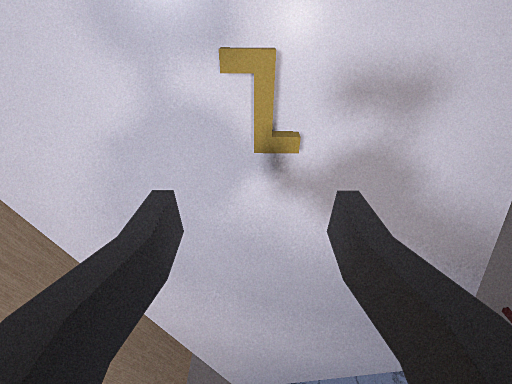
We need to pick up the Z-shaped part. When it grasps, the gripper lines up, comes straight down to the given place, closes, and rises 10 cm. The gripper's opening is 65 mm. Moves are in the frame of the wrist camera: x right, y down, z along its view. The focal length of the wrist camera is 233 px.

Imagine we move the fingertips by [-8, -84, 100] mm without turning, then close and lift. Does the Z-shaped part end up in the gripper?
Yes

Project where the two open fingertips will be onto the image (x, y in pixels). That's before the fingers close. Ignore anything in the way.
[208, 103] and [284, 103]

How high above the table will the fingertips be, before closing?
7 mm

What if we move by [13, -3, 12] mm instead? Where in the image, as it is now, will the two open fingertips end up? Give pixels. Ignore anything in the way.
[214, 203] and [350, 203]

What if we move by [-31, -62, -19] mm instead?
[70, 36] and [259, 37]

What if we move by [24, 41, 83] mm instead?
[244, 255] and [327, 255]

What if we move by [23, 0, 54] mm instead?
[240, 205] and [339, 205]

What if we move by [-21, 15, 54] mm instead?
[173, 228] and [272, 228]

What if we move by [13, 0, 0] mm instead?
[210, 212] and [362, 212]

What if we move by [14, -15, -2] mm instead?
[211, 176] and [366, 177]

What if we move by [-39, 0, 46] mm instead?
[140, 206] and [244, 206]
